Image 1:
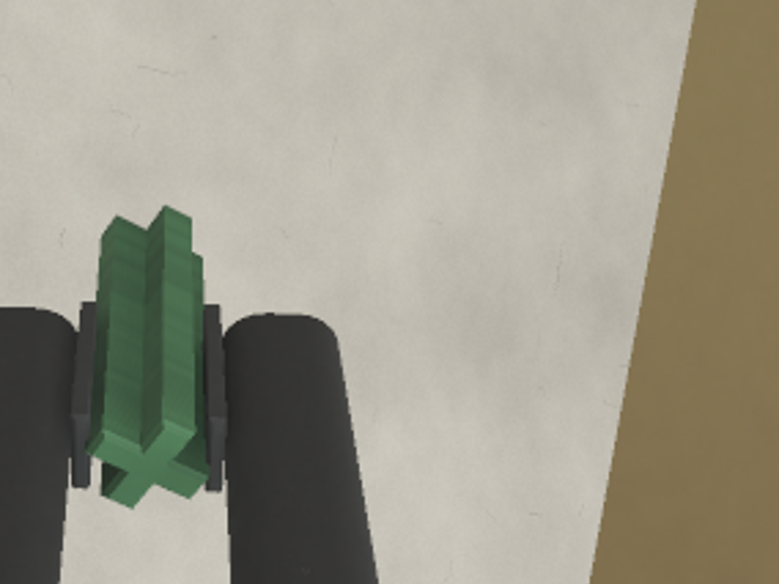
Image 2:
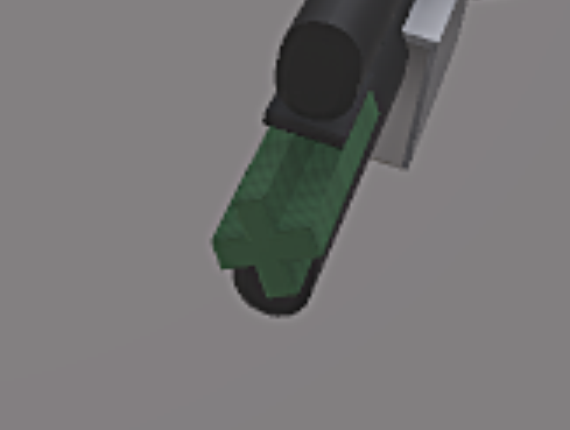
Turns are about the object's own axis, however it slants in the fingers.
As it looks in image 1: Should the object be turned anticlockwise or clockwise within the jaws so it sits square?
anticlockwise
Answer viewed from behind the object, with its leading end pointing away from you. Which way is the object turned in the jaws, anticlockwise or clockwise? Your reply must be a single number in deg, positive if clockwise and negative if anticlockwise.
29.7
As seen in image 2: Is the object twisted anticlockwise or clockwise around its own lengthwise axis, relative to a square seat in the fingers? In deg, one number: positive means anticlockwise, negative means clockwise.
29.7
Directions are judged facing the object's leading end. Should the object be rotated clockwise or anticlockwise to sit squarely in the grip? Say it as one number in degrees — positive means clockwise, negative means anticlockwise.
29.7
